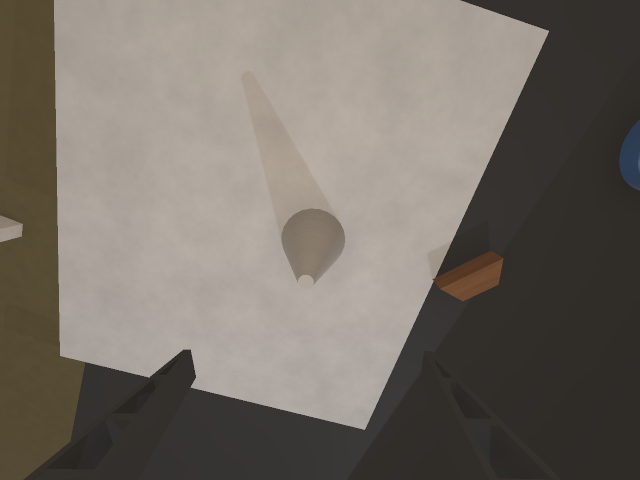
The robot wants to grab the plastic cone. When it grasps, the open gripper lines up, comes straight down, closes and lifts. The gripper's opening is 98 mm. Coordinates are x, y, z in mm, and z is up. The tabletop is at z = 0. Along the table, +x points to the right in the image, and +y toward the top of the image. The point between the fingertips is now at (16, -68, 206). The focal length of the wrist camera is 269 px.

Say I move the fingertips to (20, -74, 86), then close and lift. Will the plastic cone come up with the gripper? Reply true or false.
true

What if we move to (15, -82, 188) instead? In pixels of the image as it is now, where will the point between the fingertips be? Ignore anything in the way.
(308, 360)

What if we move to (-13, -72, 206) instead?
(240, 371)

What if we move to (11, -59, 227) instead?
(287, 389)

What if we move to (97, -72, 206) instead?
(497, 375)
